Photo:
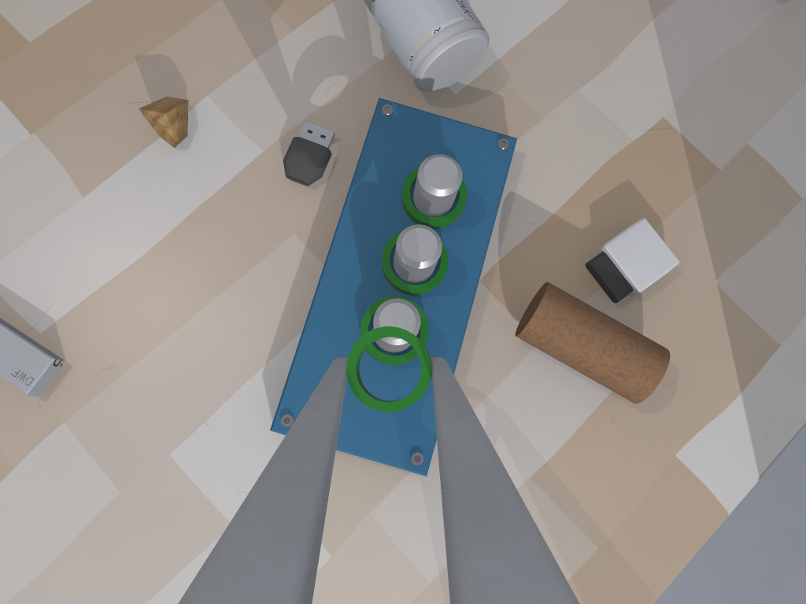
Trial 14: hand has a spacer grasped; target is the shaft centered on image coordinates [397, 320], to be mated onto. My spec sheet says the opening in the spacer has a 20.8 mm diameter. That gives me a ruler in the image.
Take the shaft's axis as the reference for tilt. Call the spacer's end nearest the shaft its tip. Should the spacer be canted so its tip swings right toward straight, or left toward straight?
Left
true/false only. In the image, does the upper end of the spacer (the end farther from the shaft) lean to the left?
true
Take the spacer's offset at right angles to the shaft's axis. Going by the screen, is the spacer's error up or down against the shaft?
The error is down on the screen.
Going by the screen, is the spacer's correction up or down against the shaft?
The correction is up on the screen.
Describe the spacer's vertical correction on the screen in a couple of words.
Move it up
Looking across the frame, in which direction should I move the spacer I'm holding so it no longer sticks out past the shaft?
To the right.
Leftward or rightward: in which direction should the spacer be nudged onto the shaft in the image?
Rightward
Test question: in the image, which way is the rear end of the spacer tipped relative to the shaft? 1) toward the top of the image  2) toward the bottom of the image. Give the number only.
2
